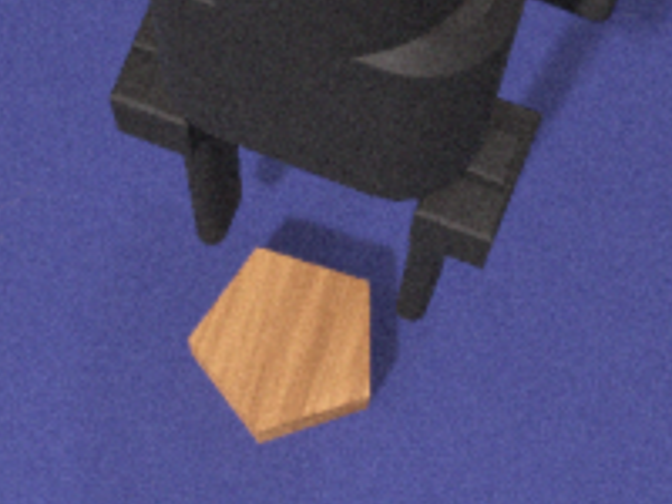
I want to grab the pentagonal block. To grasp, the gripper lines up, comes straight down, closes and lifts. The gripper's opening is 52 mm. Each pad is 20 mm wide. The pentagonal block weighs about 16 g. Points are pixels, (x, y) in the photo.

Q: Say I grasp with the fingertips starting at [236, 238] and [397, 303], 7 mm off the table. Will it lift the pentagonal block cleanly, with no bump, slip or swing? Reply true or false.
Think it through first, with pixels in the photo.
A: Way in: clear.
The fingers overlap it by 6 mm from their tips.
Width at the pads: 37 mm
Once gripped, the pads press on it about 20° from head-on.
Weight: about 16 g
Center of mass: [288, 346], 20 mm horizontally from the middle of where it's gripped
The pads can hold that.
Answer: true
